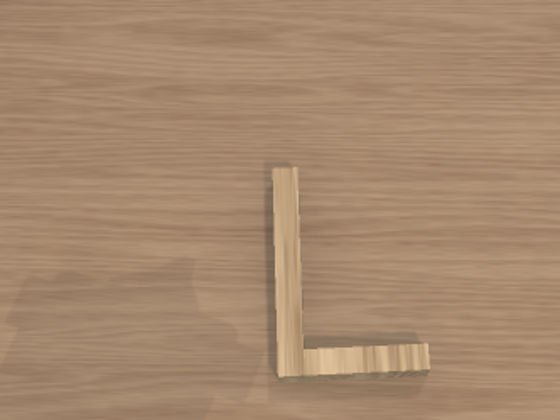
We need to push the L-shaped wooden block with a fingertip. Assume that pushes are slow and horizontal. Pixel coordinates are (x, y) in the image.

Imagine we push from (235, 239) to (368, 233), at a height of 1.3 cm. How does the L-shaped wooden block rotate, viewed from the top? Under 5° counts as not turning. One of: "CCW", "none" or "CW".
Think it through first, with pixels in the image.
In the image, it goes mostly right.
The center of mass is at (315, 304).
The push's line passes above the center of mass.
Pushing right, above the center of mass, turns it clockwise.
Answer: CW
